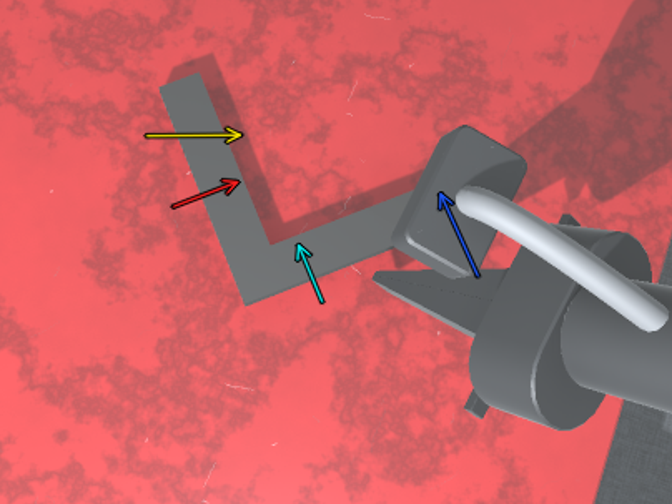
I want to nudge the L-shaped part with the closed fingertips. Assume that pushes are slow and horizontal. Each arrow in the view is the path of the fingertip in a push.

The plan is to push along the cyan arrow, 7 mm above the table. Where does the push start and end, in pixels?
From (322, 302) to (298, 245)

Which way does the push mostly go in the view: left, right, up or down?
up

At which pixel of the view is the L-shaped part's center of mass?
(281, 208)

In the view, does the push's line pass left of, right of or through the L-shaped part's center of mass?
Through it

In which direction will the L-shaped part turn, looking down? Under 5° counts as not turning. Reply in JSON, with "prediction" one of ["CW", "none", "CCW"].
{"prediction": "none"}
